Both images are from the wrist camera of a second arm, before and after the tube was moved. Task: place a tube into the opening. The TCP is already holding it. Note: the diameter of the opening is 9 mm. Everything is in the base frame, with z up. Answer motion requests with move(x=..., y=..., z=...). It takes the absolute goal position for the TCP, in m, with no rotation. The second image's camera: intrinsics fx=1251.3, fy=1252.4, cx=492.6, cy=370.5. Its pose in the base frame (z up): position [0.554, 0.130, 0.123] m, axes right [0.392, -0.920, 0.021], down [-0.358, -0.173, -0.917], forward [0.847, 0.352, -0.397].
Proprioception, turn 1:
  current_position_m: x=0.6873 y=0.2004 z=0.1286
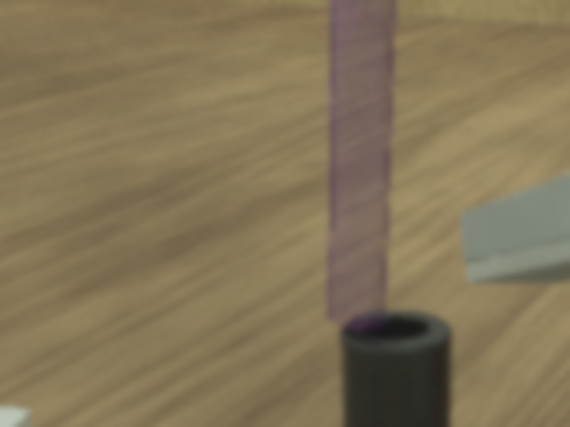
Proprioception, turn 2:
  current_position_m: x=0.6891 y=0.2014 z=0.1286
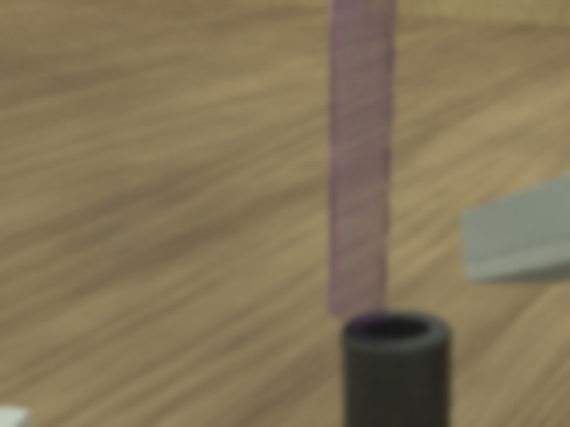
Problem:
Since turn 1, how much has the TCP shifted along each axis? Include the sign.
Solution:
x=0.0018 y=0.0010 z=0.0000

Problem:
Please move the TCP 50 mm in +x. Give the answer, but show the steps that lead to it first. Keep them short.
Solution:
Now at x=0.6891 y=0.2014 z=0.1286
Move by x=0.0500 y=0.0000 z=0.0000
x: 0.6891 + 0.0500 = 0.7391
y: 0.2014 + 0.0000 = 0.2014
z: 0.1286 + 0.0000 = 0.1286
Answer: move(x=0.7391, y=0.2014, z=0.1286)
